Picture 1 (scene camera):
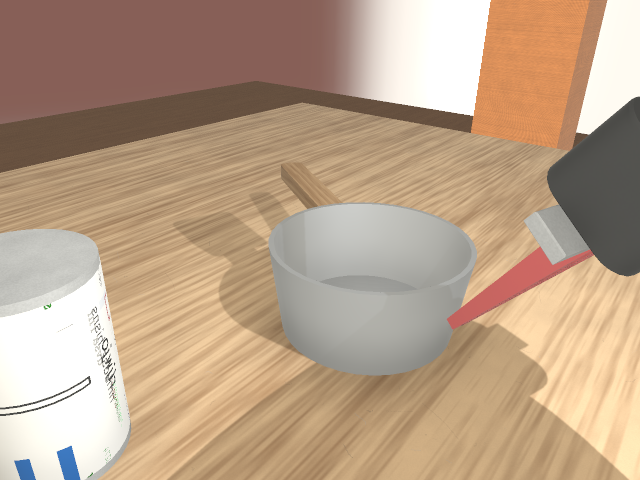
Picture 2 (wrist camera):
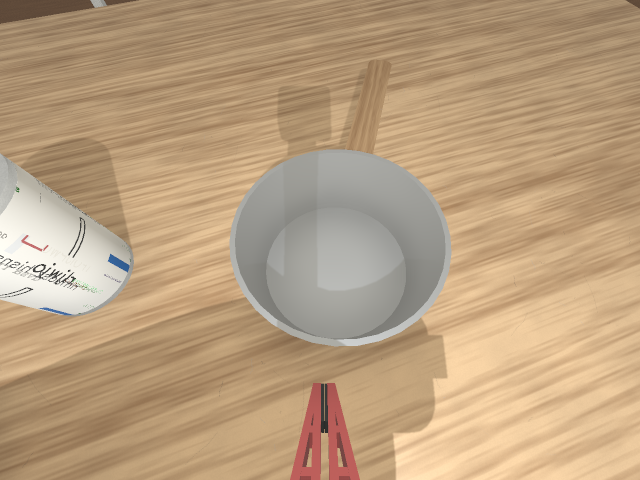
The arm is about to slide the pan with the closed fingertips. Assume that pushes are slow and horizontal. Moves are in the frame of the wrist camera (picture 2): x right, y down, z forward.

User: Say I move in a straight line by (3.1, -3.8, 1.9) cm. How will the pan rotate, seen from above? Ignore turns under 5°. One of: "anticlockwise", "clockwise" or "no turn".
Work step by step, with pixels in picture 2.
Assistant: The push goes from (324, 388) to (375, 307).
In picture 2, it goes mostly up.
The center of mass is at (338, 246). Projected to the push's height, it's at (340, 227).
The push's line passes right of the center of mass.
Pushing up, right of the center of mass, turns it counterclockwise.
Answer: anticlockwise
